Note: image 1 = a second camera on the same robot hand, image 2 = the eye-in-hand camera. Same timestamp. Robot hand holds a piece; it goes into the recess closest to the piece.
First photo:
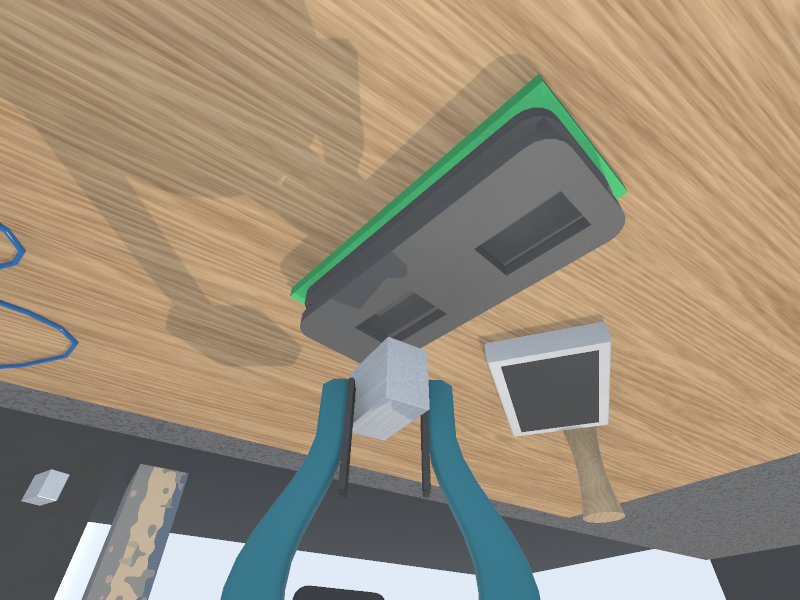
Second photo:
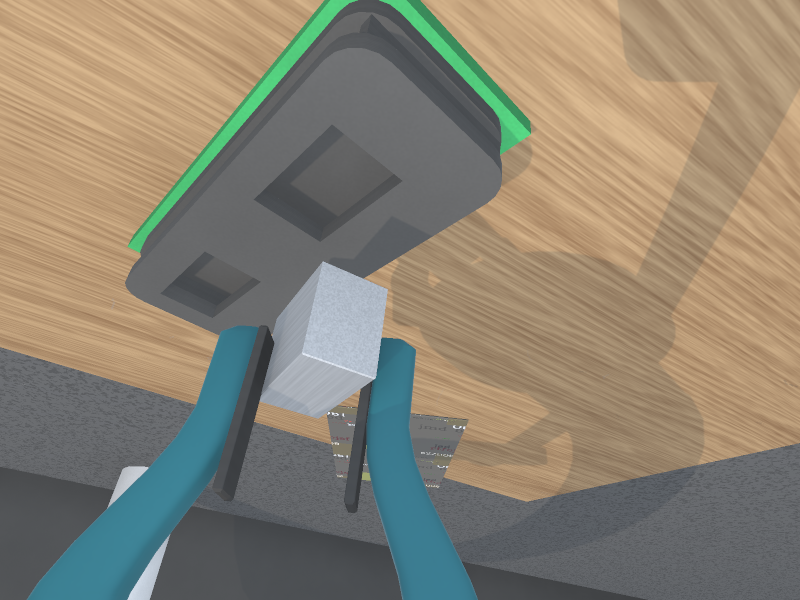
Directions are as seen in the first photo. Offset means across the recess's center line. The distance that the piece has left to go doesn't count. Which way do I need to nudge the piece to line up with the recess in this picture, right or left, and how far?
Right, 4.2 mm

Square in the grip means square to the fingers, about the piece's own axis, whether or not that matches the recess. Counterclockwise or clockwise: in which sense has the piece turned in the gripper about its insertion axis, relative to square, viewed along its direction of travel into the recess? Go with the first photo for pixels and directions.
Clockwise

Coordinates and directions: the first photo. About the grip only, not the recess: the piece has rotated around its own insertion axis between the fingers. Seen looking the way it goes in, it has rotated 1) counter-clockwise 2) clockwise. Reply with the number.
2

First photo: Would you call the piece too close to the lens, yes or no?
Yes

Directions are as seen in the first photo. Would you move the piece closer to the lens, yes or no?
No

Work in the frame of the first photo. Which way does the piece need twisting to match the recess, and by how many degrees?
Clockwise, 12.2°
